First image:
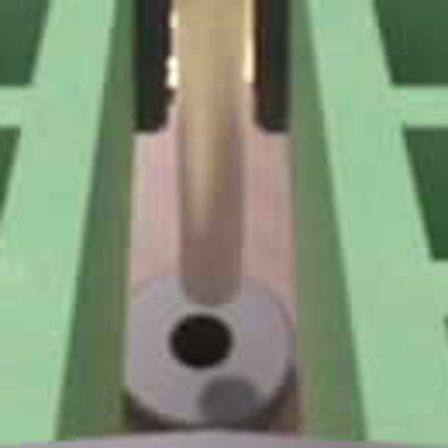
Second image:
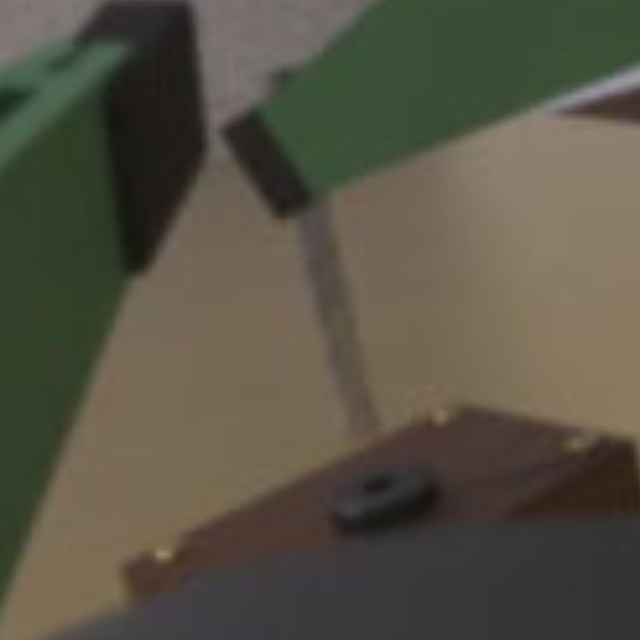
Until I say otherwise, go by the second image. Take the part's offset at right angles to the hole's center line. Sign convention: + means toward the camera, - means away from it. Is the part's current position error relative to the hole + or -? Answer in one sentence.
The error is -.
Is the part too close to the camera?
No.
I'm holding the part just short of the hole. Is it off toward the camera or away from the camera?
It's off away from the camera.
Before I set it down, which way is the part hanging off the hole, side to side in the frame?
Left
